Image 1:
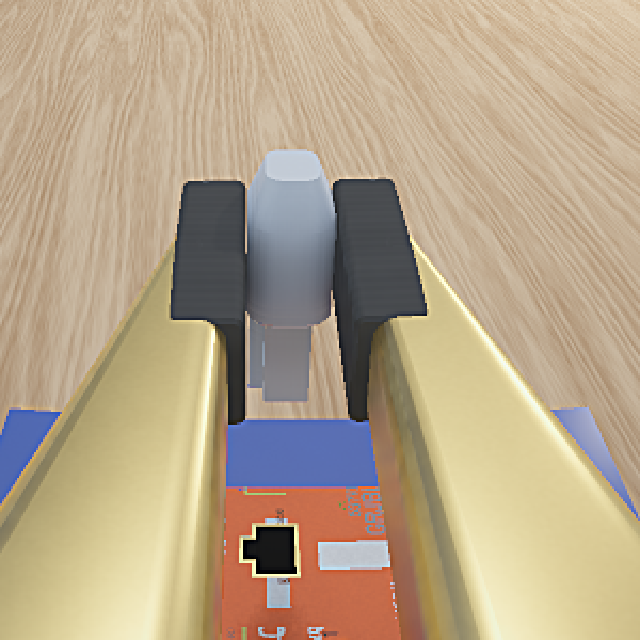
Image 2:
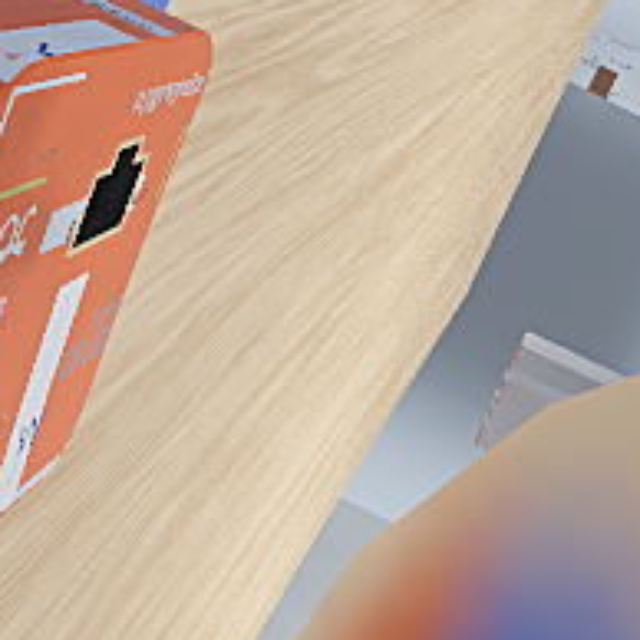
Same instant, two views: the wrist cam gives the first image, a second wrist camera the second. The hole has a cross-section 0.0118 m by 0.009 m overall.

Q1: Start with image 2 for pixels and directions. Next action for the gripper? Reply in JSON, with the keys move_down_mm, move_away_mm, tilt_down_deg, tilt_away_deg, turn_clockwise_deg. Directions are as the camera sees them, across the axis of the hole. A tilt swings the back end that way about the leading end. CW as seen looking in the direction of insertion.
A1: {"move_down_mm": -0.1, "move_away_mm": 0.1, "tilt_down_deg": 0, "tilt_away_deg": 0, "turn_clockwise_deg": 0}
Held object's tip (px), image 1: (284, 379)
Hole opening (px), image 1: (275, 549)
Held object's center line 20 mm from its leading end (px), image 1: (288, 268)
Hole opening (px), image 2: (108, 202)
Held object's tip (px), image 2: (497, 391)
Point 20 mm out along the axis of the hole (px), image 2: (302, 296)
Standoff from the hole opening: 39 mm
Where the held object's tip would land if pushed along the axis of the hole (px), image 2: (108, 203)
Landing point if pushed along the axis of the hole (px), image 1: (276, 550)

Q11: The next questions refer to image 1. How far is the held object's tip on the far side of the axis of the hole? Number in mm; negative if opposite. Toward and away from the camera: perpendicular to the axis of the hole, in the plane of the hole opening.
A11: 0
